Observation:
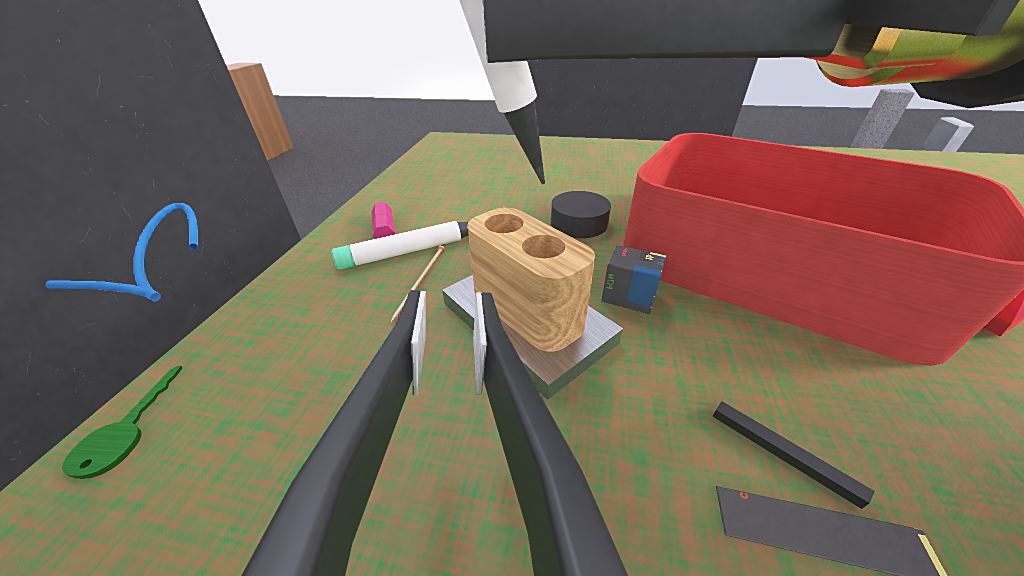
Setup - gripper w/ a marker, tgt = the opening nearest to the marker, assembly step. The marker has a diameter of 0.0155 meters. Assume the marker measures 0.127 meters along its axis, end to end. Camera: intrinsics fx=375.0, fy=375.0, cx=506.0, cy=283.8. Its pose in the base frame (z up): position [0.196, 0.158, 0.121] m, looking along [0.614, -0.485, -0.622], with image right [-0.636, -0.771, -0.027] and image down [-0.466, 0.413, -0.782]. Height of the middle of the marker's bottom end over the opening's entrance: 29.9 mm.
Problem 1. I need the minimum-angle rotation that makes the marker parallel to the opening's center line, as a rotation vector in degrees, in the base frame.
[16, -9, 0]
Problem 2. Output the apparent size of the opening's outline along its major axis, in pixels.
43 px
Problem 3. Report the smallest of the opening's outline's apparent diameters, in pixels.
23 px
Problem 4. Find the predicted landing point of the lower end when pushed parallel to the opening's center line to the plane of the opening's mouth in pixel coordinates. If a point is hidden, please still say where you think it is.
(541, 241)
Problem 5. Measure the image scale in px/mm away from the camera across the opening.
1.1
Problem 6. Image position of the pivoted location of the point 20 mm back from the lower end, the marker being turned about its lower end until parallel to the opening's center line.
(545, 136)
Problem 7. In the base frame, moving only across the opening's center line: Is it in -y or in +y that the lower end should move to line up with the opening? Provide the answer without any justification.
+y
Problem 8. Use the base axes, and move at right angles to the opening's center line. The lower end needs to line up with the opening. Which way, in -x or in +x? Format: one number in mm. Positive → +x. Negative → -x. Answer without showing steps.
-3.8
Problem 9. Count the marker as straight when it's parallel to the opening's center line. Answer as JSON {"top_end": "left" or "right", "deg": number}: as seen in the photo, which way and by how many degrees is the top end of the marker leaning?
{"top_end": "left", "deg": 18}
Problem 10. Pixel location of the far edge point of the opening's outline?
(543, 234)
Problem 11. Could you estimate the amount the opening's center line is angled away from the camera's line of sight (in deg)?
57°
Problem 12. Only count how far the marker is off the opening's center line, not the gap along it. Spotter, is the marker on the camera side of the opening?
No
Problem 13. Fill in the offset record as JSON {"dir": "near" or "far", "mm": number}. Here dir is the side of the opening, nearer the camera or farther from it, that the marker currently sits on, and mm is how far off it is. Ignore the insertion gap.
{"dir": "far", "mm": 4.2}
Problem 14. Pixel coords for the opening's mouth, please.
(543, 246)
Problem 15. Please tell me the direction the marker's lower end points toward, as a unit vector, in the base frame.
[-0.16, -0.28, -0.95]
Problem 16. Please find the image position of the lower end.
(543, 183)
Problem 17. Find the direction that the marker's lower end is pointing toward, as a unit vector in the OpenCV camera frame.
[0.34, 0.70, 0.63]
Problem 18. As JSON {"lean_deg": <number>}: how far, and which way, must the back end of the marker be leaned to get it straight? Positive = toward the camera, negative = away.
{"lean_deg": -5}
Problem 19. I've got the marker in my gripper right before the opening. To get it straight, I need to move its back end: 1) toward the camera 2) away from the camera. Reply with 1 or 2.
2
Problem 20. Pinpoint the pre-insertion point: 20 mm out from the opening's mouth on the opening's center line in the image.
(544, 208)
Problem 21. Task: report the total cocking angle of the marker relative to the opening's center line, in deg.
19°
